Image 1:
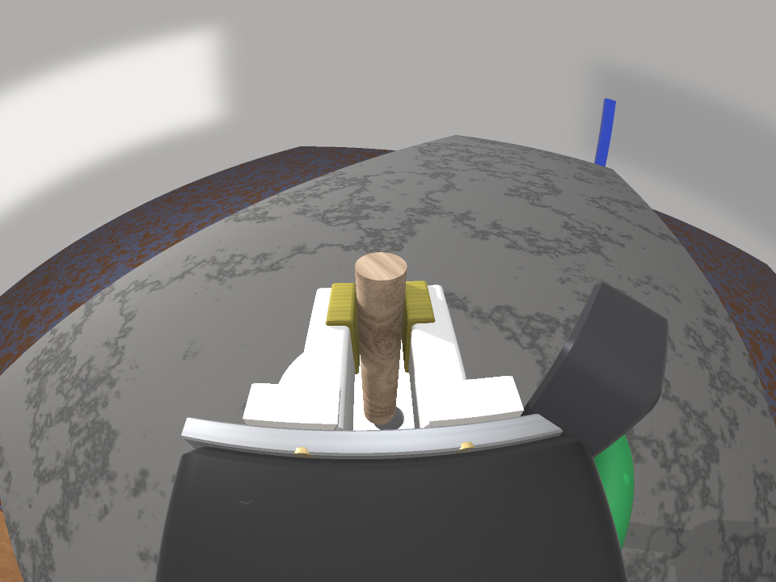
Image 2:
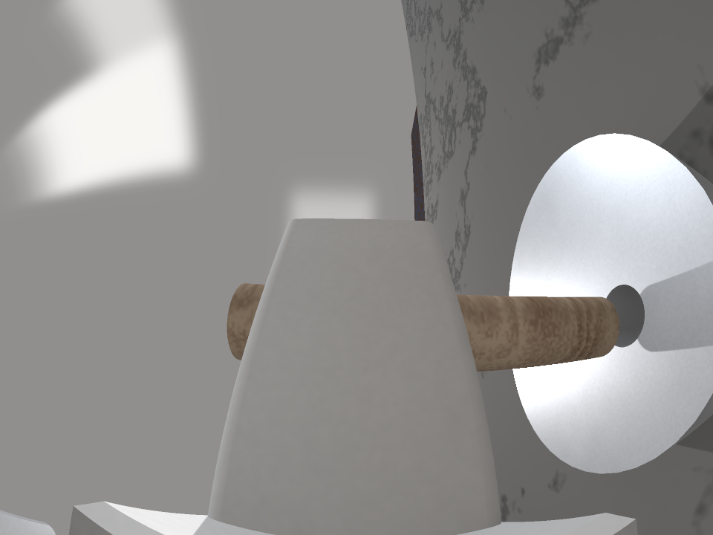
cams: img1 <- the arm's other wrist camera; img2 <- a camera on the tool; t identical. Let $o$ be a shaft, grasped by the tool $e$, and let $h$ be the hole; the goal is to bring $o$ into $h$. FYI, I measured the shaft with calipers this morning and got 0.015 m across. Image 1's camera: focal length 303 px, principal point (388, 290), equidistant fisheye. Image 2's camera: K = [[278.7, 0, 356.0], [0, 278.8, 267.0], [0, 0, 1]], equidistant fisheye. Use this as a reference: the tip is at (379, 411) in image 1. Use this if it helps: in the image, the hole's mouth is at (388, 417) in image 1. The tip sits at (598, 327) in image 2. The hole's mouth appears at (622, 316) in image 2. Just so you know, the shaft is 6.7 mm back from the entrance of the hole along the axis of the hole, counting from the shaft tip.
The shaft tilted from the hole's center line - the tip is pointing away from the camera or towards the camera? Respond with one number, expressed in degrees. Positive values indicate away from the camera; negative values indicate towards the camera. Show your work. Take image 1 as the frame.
Tip at (379, 411)
50 mm back along its center line: (380, 340)
If it were straight, that would be at (376, 338)
The difference has a component of 2.9 px towards the camera
At about 1.97 px/mm, that's 2.9 / 1.97 = 1.5 mm
Its back end leans asin(1.5 / 50) = 2° that way, so its tip points away from the camera
=> 2

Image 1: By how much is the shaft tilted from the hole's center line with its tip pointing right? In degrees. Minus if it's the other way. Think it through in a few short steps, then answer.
Tip at (379, 411)
50 mm back along its center line: (380, 340)
If it were straight, that would be at (376, 338)
The difference has a component of 3.5 px right
At about 2.8 px/mm, that's 3.5 / 2.8 = 1.2 mm
Its back end leans asin(1.2 / 50) = 1° that way, so its tip points left
=> -1
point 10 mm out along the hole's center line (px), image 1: (388, 407)
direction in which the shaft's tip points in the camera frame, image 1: [-0.02, 0.79, 0.61]
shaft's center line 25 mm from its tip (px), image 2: (523, 332)
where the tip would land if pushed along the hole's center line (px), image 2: (613, 325)
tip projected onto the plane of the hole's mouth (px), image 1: (380, 417)

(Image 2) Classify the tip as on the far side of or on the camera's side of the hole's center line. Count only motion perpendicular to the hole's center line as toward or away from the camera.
far side

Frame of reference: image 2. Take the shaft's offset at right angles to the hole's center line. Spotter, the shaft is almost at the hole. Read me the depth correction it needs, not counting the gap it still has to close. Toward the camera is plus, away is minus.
+3.4 mm
